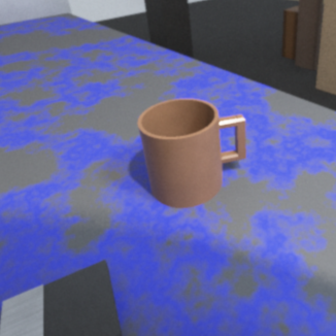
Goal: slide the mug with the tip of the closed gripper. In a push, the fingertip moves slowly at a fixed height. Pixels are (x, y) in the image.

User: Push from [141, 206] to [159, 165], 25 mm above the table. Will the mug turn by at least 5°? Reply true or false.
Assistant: true
